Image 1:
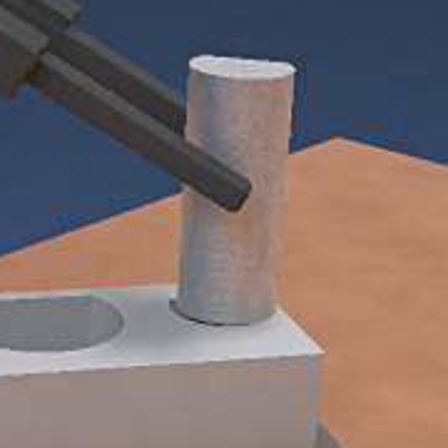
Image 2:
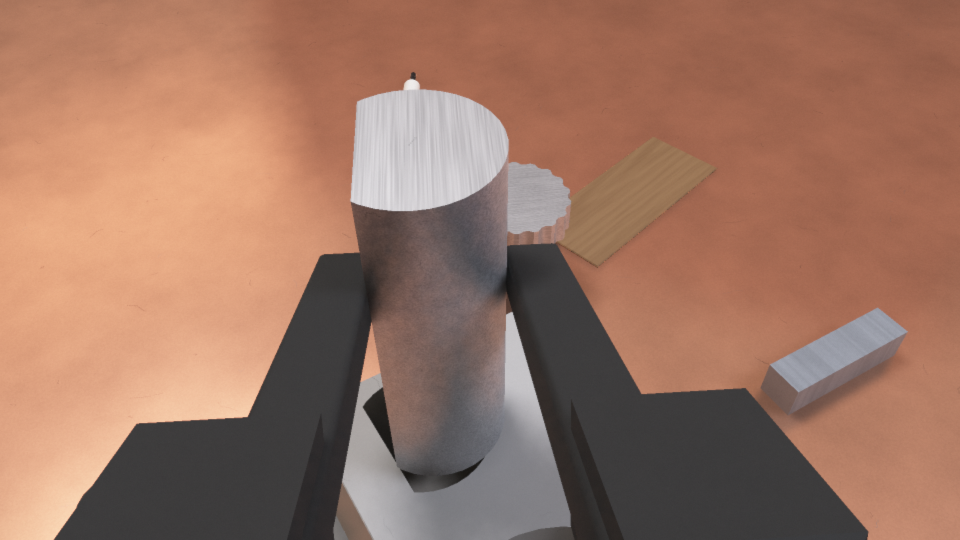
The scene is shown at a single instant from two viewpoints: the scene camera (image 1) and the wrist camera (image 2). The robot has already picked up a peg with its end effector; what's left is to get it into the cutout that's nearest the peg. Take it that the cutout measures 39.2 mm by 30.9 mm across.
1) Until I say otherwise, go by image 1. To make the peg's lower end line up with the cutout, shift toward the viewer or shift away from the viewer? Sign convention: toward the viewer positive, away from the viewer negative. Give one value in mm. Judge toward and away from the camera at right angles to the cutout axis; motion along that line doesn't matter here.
-4.3

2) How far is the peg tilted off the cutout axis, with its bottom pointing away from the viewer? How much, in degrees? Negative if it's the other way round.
-1

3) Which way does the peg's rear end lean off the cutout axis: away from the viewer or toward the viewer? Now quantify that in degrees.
Away, 1 degree

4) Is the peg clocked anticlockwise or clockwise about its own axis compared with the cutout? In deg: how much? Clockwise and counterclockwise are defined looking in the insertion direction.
Clockwise, 27 degrees

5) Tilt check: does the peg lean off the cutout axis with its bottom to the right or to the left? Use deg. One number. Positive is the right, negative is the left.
+1

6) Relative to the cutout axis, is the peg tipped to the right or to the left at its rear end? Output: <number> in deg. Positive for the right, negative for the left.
-1
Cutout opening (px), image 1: [218, 307]
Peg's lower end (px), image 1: [226, 306]
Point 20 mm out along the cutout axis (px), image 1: [222, 259]
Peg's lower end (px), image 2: [436, 414]
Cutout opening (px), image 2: [422, 429]
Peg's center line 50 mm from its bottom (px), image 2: [424, 296]
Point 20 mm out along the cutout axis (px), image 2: [418, 387]
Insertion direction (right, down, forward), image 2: [0.01, 0.71, 0.71]
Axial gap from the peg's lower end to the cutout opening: 2.4 mm
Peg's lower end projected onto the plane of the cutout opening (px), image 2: [436, 419]
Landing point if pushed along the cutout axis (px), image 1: [225, 311]
